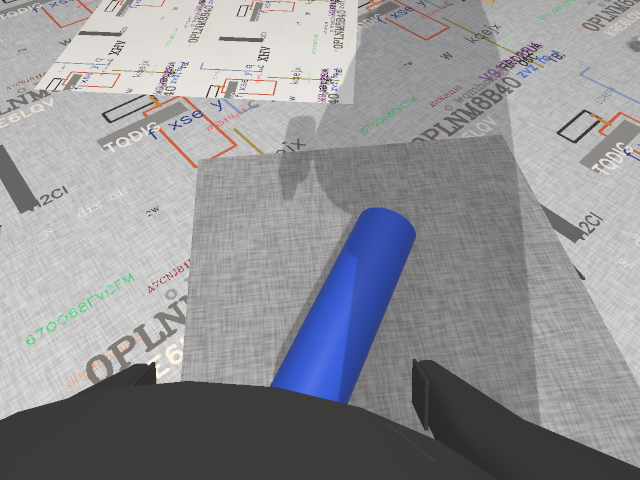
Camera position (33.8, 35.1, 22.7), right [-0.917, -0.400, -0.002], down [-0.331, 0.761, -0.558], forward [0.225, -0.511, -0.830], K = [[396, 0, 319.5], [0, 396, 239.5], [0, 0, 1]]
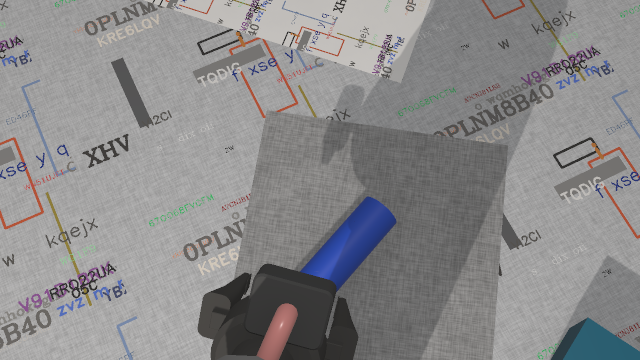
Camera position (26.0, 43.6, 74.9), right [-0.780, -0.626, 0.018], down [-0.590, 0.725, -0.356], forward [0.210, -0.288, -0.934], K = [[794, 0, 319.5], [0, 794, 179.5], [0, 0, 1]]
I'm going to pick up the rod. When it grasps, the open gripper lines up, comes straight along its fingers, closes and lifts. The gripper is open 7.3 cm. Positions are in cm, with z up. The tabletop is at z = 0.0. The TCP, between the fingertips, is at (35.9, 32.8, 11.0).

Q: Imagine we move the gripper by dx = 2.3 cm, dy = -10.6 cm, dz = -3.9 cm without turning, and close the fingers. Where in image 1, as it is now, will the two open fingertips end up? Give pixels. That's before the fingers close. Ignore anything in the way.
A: (271, 191) and (412, 190)

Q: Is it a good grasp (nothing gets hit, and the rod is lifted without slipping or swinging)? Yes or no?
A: No

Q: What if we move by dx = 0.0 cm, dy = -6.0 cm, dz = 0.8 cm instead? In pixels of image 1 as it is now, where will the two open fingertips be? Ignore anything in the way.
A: (255, 214) and (465, 212)

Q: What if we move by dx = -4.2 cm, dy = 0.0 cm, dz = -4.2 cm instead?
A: (298, 464) and (506, 461)

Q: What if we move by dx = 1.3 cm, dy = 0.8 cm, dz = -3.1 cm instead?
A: (143, 415) and (353, 412)
